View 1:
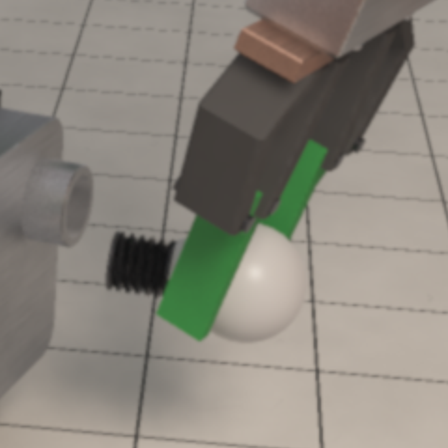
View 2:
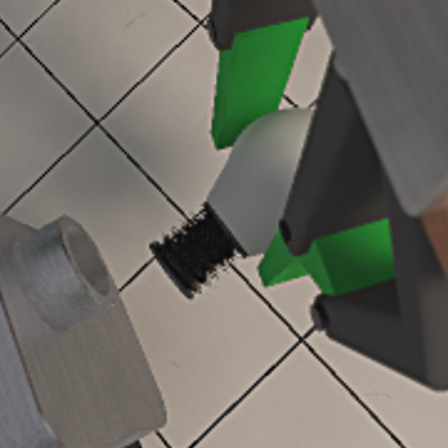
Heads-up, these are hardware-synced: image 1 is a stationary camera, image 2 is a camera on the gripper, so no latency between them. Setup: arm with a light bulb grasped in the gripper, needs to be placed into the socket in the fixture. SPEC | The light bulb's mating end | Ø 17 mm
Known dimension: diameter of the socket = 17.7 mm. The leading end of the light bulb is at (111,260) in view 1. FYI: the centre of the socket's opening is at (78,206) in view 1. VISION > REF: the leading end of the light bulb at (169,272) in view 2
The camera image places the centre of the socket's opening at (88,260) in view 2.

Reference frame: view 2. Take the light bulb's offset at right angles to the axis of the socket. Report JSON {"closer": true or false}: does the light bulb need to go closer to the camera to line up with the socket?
{"closer": true}
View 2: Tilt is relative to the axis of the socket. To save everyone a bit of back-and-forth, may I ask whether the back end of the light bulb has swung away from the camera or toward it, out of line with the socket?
Away
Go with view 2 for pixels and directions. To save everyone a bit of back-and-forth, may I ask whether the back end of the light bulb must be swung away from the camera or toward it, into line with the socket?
Toward
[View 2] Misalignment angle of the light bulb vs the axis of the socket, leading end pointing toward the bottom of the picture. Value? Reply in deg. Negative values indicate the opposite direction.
9
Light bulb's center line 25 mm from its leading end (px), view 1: (202,275)
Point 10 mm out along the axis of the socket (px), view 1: (112,212)
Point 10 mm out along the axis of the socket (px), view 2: (127,239)
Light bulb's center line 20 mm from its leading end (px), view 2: (237,220)
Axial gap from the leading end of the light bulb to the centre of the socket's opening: 13.6 mm
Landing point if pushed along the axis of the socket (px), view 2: (119,299)
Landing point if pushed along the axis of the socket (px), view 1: (64,250)
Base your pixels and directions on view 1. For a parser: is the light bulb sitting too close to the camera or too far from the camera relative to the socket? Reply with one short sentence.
It is too close to the camera.
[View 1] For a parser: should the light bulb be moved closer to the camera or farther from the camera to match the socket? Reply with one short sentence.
It should be moved farther from the camera.
